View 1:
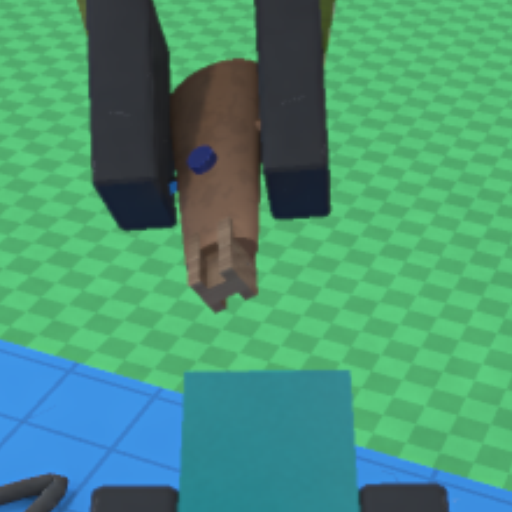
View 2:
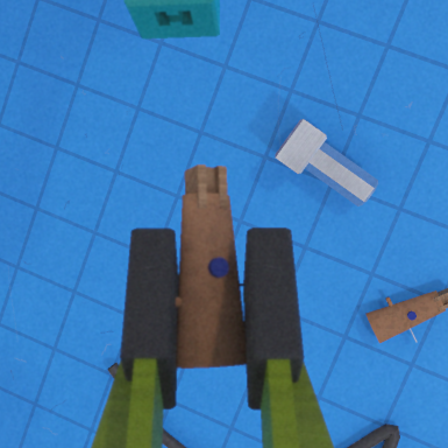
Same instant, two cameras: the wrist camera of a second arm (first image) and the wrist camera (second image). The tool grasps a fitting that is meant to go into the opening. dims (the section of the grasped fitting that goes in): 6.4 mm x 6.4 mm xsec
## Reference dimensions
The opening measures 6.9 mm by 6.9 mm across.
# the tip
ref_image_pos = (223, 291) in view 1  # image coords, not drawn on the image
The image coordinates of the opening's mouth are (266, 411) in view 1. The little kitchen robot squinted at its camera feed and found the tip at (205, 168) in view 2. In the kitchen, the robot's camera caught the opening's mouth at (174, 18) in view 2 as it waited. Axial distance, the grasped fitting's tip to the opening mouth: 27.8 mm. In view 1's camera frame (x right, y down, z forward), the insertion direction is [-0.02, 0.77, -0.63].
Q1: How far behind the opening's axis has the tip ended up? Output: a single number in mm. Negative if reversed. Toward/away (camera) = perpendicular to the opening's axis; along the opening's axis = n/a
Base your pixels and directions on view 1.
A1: 10
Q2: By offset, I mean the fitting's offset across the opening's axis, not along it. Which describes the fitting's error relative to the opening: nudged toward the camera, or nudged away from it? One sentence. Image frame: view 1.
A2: It's nudged away from the camera.
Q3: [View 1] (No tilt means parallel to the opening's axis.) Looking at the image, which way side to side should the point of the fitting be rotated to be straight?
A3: Left
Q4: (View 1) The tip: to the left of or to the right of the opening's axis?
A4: Left
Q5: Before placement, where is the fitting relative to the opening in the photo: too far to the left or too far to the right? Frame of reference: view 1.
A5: It's too far to the left.
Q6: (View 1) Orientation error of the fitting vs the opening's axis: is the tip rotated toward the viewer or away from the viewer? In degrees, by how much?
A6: 2 degrees away
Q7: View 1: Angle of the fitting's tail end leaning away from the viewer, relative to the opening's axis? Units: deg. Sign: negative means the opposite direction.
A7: -2
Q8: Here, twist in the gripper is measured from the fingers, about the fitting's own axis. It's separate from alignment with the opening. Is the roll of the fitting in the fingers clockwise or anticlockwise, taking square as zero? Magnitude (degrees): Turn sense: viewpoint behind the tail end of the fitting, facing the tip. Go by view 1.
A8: 26 degrees clockwise
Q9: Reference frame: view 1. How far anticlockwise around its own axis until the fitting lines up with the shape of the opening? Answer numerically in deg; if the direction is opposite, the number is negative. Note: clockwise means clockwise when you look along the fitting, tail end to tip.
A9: 30
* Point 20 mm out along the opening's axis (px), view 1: (265, 277)
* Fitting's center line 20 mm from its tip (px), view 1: (219, 181)
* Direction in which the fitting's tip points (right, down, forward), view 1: [0.02, 0.79, -0.61]
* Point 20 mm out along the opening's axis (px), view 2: (173, 119)
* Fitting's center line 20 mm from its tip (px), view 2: (208, 267)
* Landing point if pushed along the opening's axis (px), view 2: (205, 36)
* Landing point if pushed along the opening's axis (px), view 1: (219, 468)
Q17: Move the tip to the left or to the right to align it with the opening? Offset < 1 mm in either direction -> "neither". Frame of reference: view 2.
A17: Left
